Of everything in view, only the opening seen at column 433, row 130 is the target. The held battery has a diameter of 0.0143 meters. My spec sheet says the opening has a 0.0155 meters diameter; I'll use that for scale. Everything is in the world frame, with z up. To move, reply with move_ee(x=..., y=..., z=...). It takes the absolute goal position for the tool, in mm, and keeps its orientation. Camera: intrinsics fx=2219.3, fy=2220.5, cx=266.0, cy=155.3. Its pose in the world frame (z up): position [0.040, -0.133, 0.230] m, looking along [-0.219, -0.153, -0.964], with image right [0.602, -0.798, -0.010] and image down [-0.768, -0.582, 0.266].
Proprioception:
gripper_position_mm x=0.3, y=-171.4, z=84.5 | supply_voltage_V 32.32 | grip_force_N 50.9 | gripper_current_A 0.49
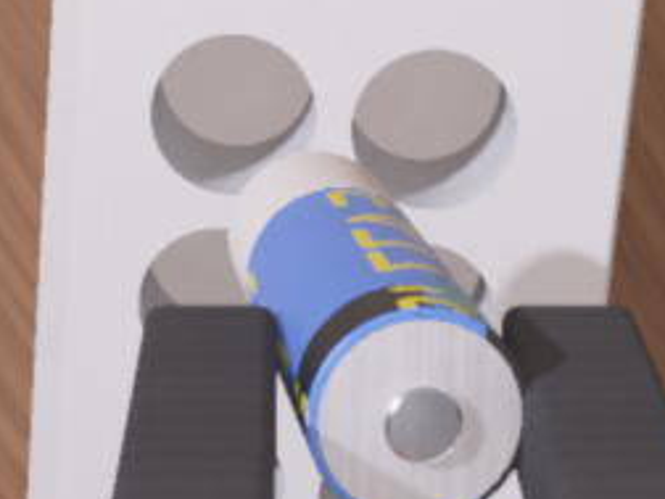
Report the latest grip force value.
50.9 N
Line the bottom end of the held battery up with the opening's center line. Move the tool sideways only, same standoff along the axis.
move_ee(x=9.9, y=-178.6, z=84.5)
